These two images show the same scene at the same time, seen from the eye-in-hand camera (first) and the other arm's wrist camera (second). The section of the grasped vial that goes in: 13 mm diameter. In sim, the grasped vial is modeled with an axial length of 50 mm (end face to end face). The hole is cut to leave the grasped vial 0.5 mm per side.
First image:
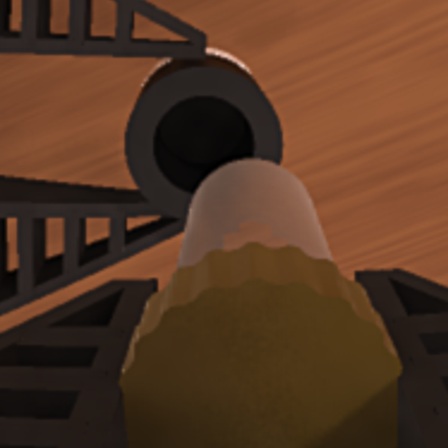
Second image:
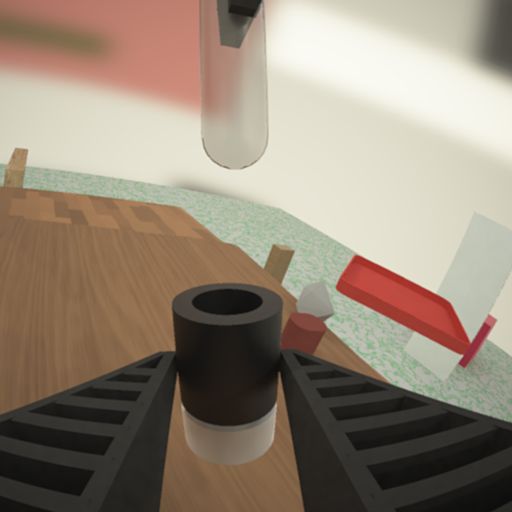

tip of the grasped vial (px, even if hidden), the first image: (251, 207)
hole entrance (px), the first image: (203, 145)
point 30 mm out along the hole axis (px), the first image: (209, 199)
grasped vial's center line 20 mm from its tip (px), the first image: (254, 260)
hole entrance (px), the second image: (227, 300)
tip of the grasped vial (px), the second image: (235, 169)
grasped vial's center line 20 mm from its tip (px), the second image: (233, 70)
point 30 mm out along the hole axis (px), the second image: (225, 143)
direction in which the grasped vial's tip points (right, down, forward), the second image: [0.02, 0.95, 0.32]
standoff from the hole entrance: 25.3 mm
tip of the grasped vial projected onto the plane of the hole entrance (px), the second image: (236, 292)
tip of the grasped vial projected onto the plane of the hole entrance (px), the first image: (238, 161)
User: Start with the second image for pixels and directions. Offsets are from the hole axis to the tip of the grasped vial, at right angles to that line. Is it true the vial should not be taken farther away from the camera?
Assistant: Yes
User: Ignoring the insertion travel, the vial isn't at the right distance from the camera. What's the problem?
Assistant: It's too far from the camera.
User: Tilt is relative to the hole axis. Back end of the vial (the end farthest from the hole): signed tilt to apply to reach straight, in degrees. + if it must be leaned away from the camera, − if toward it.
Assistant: 3.4°
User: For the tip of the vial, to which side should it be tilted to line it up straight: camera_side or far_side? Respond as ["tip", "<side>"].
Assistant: ["tip", "camera_side"]
